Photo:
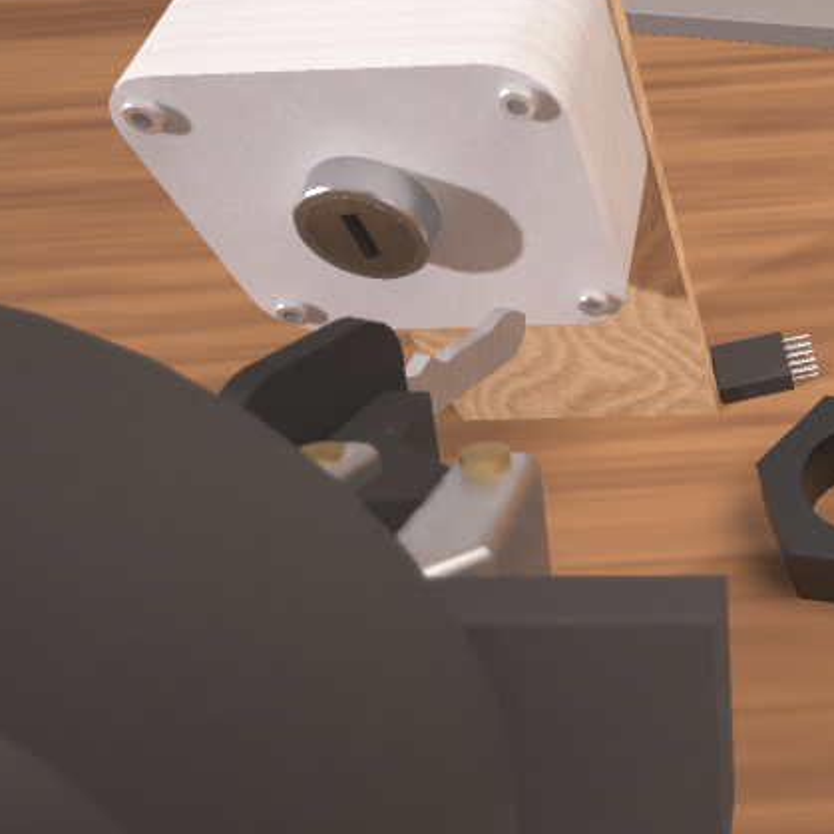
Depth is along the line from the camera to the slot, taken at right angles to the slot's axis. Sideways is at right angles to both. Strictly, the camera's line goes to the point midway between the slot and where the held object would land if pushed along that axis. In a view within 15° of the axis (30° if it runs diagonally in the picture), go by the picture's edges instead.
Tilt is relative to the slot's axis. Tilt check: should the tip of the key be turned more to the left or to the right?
left
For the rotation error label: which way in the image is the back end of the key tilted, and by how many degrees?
Left, 25°
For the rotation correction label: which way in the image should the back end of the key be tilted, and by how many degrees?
Right, 25°
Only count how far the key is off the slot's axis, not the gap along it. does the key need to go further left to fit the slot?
yes
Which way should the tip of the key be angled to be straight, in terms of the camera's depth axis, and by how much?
Toward the camera, 19°
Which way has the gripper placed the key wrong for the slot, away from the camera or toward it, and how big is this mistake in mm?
Away from the camera, 1 mm.
